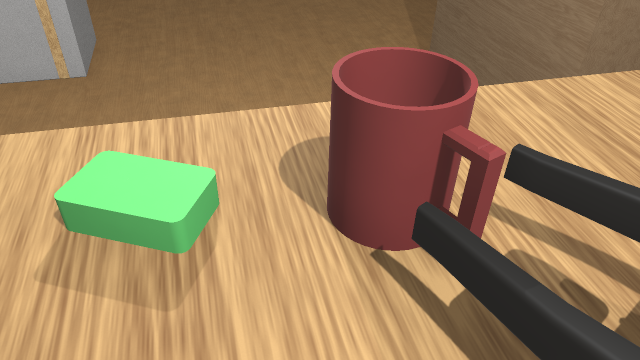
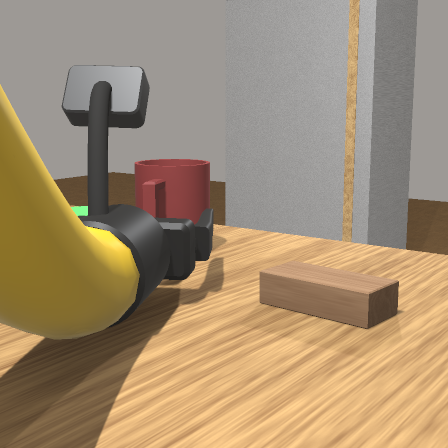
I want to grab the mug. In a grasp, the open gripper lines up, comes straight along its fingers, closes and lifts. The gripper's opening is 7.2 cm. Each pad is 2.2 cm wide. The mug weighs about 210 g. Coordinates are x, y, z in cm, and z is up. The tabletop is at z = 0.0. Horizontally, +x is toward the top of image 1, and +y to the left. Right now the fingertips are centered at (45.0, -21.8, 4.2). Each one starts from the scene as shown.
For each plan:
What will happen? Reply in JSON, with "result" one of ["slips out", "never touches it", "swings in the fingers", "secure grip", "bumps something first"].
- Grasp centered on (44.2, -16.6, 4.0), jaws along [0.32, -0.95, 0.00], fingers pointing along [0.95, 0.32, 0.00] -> {"result": "bumps something first"}
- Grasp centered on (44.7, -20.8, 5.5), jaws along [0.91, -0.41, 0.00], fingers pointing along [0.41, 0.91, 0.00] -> {"result": "secure grip"}
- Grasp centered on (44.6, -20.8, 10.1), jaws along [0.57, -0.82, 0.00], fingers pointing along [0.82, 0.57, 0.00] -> {"result": "never touches it"}
